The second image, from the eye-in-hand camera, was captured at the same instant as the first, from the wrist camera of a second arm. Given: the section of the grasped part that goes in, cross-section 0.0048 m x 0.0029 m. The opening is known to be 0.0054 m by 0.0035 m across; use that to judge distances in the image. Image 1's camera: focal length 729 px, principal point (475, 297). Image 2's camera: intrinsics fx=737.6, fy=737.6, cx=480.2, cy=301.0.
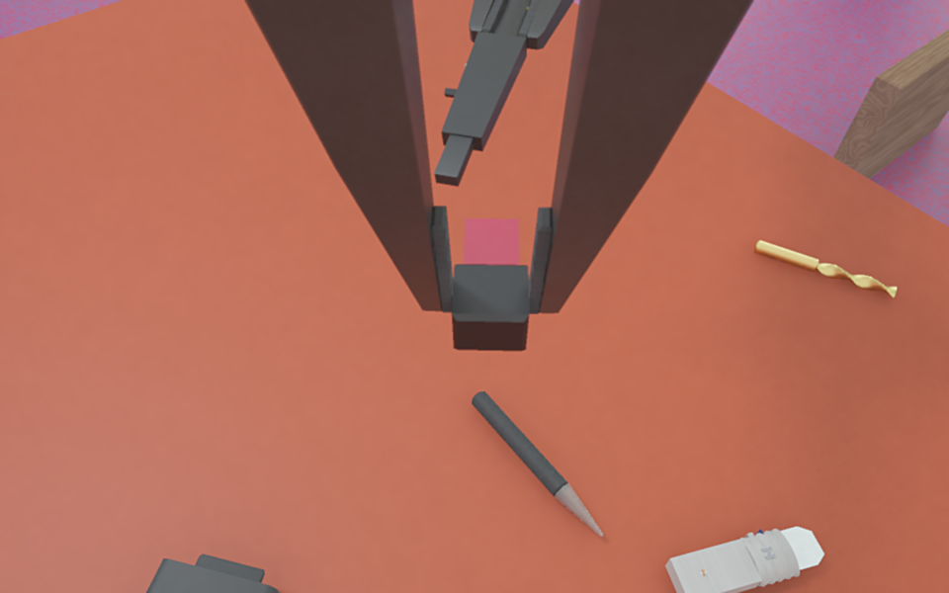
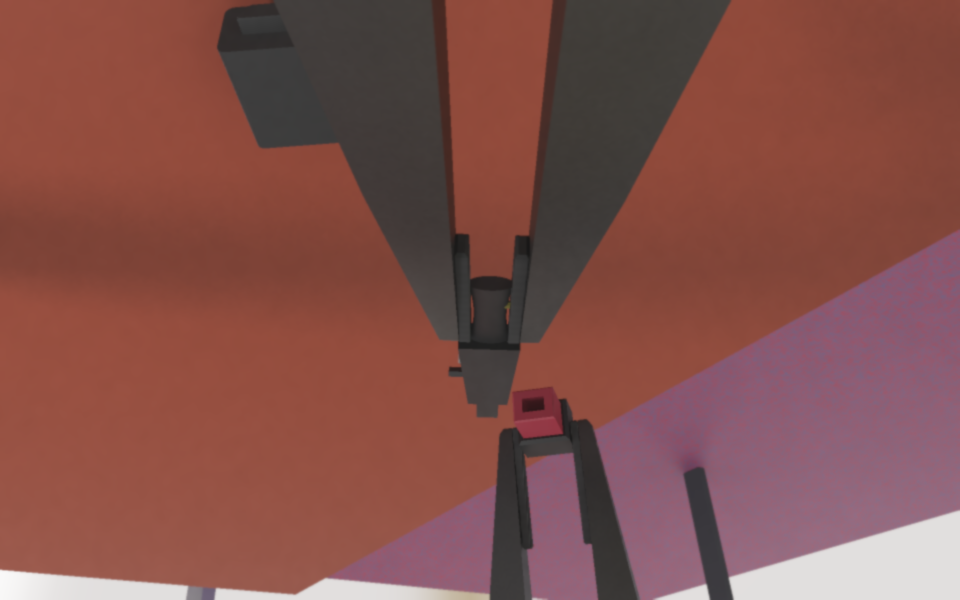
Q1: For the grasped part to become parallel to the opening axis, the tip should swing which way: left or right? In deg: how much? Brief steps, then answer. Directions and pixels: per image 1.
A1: Tip at (446, 180)
50 mm back along its center line: (511, 23)
If it were straight, that would be at (456, 27)
The difference has a component of 54.3 px right
At about 4.29 px/mm, that's 54.3 / 4.29 = 12.7 mm
Its tail end leans asin(12.7 / 50) = 15° that way, so its tip points left
Answer: right, 15°
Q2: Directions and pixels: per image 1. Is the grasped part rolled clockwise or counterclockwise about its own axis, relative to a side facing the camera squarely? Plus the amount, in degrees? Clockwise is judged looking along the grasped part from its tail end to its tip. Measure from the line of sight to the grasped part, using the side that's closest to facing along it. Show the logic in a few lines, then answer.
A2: Across its tip, its midline runs from (434, 178) to (457, 182)
Square to the camera, that would run from (434, 175) to (457, 184)
So it's rolled about 22° clockwise
Answer: clockwise, 22°
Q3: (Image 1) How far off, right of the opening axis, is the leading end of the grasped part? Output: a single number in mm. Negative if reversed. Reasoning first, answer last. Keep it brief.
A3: Tip at (446, 180), opening at (491, 231)
Gap along the axis ≈ 9.4 mm
Pushed straight in, it lands at (443, 215)
Its miss has a component of 48.9 px left
Scale that way ≈ 5.26 px/mm
Offset = 48.9 / 5.26 = 9.3 mm
Answer: -9.3
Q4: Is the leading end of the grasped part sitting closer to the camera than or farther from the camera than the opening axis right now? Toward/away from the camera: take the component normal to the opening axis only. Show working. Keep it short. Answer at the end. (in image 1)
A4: Image 1: tip at (446, 180), opening at (491, 231)
Image 2: tip at (487, 411), opening at (533, 404)
Let g be the gap along the axis, d the offset away from image 1's camera, and s the offset to the right in image 1
s ≈ -9.3 mm
In image 1 it looks 9.8 mm out along the axis: 0.76 g - 0.65 d - 0.03 s = 9.8
In image 2 it looks 3.5 mm out along the axis: 0.4 g + 0.86 d - 0.33 s = 3.5
Solving: g = 9.3 mm, d = -3.8 mm
Answer: closer
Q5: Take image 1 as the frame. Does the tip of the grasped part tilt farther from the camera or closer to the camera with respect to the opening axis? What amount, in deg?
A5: farther, 4°
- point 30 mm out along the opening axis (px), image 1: (493, 126)
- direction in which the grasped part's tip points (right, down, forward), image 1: [-0.28, 0.81, -0.52]
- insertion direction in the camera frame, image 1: [-0.03, 0.81, -0.58]
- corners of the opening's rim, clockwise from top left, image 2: (521, 398), (543, 396), (544, 409), (522, 412)
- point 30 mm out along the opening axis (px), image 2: (504, 352)
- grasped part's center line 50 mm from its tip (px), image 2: (489, 317)
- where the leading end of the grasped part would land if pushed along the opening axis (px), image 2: (496, 425)
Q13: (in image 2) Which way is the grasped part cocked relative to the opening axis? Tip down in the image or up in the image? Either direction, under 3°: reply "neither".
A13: neither
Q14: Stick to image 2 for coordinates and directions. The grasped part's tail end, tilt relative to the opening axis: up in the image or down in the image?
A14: down
